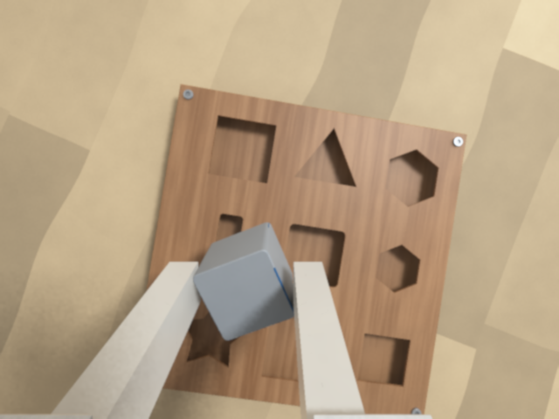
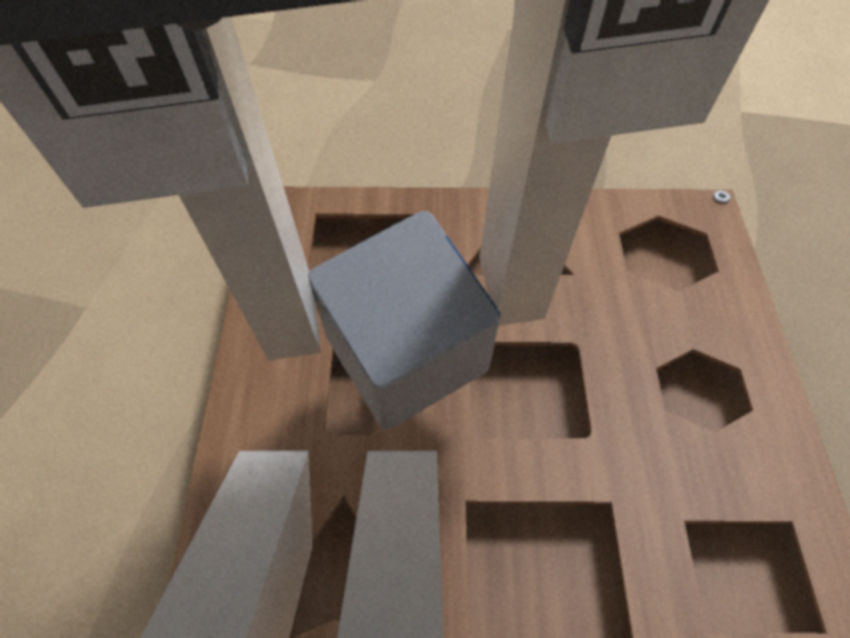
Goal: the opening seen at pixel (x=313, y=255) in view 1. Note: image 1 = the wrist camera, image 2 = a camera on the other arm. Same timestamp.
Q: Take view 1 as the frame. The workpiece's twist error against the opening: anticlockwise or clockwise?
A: The twist error is anticlockwise.
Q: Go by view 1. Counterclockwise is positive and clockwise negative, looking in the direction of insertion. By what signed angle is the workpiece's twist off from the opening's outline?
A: +32°
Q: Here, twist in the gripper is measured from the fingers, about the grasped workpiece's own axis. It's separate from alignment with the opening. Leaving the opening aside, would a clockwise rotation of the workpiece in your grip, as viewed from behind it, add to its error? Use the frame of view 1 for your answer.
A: No
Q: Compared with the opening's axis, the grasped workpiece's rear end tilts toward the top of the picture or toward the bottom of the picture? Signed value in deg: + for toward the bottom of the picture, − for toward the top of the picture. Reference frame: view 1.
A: 16
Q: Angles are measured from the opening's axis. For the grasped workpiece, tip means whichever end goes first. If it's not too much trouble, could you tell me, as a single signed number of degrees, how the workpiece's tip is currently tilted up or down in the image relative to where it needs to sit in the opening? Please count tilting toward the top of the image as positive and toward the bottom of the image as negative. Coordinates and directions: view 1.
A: +16°
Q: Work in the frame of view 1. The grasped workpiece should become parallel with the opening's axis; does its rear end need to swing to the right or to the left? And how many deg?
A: 3 degrees right
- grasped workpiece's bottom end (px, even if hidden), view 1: (252, 260)
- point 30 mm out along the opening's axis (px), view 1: (323, 264)
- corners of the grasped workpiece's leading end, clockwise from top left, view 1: (210, 244), (268, 221), (292, 276), (236, 296)
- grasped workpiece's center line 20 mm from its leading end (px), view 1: (248, 280)
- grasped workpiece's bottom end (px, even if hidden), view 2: (406, 350)
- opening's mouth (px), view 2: (528, 387)
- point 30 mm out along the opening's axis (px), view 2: (540, 320)
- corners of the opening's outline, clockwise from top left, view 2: (468, 341), (578, 342), (593, 438), (472, 438)
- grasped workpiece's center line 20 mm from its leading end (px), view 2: (404, 319)
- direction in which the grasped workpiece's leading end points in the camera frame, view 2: [0.00, 0.39, 0.92]
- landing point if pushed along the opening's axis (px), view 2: (407, 399)
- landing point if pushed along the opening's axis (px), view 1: (253, 254)
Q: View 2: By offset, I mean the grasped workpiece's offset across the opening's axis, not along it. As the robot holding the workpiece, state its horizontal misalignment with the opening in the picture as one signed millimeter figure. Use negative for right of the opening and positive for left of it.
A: +33 mm
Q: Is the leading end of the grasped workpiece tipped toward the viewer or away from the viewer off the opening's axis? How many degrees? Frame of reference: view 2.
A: 16 degrees away
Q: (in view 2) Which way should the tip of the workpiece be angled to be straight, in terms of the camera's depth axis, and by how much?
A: Toward the camera, 16°
